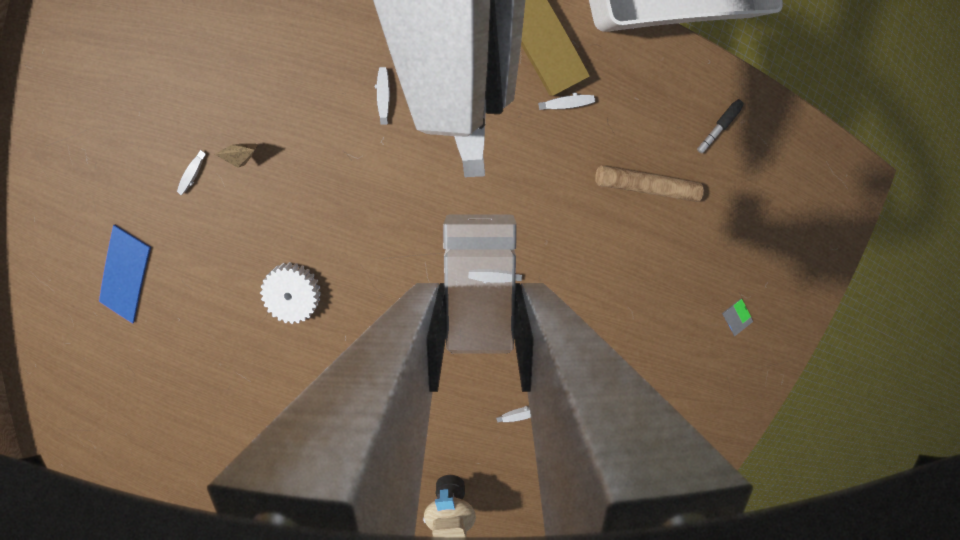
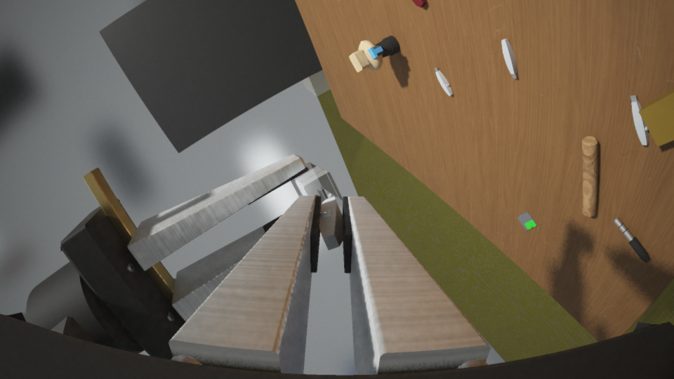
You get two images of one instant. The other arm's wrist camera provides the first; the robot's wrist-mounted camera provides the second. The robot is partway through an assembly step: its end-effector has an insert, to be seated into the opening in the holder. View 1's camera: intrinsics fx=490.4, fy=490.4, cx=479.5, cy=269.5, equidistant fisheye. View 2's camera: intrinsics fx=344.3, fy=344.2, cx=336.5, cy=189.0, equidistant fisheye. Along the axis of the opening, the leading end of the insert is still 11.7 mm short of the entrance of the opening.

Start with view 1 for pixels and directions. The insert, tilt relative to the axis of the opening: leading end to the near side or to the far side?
far side
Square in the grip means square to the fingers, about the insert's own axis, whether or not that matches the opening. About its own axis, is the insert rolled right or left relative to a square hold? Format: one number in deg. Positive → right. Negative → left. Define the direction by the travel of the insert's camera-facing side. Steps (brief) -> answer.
Across its leading end, its midline runs from [464, 176] to [485, 175]
Square in the fingers, that would run from [465, 174] to [484, 176]
So it's rolled about 23° right
Answer: 23
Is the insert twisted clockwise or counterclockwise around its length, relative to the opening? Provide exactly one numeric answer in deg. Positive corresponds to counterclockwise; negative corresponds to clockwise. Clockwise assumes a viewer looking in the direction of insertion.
-4
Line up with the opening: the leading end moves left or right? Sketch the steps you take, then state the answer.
Leading end at [474, 175], opening at [479, 219]
Gap along the axis ≈ 11.7 mm
Pushed straight in, it lands at [474, 219]
Its miss has a component of 5.1 px left
Scale that way ≈ 3.74 px/mm
Offset = 5.1 / 3.74 = 1.4 mm
Answer: right
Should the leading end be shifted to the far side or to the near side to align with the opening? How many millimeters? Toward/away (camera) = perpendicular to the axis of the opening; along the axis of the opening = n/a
near side, 0.1 mm
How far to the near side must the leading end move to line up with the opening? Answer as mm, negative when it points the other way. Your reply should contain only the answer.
0.1
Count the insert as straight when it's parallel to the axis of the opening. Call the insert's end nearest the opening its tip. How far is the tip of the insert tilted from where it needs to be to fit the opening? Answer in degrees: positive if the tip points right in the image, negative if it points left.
+5°
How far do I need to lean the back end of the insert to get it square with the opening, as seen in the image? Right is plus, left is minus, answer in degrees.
5°
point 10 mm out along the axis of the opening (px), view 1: [479, 182]
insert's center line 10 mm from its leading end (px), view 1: [471, 140]
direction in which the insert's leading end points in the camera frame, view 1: [0.09, 0.80, 0.59]
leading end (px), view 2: [331, 199]
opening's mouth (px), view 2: [324, 195]
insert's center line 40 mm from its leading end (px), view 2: [331, 237]
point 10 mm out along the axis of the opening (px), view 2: [331, 200]
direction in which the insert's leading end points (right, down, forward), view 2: [-0.01, -0.31, 0.95]
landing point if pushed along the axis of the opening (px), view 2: [323, 193]
